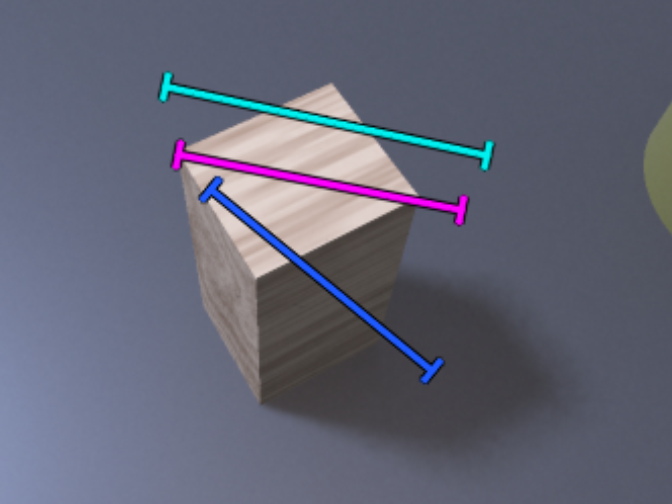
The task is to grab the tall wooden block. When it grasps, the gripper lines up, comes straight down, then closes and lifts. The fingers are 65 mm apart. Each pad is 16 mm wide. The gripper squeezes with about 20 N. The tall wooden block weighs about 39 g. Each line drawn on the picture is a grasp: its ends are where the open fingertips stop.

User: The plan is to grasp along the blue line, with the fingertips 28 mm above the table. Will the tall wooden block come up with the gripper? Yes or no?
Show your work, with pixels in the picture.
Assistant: Open fingertips: (210, 189) and (432, 370)
Way in: clear.
The fingers overlap it by 38 mm from their tips.
Width at the pads: 34 mm
Once gripped, the pads press on it about 5° from head-on.
Weight: about 39 g
Center of mass: (292, 261), 3 mm horizontally from the middle of where it's gripped
The pads can hold that.
Answer: Yes
